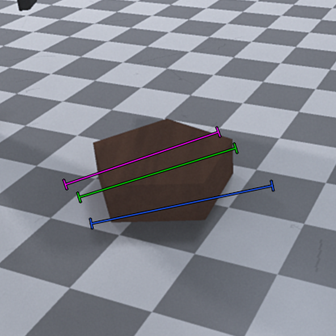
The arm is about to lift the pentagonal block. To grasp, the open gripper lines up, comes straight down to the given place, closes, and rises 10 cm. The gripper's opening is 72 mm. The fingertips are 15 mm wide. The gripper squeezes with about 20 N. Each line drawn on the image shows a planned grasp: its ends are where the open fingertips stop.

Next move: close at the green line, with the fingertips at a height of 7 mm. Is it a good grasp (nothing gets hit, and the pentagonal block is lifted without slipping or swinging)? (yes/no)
yes
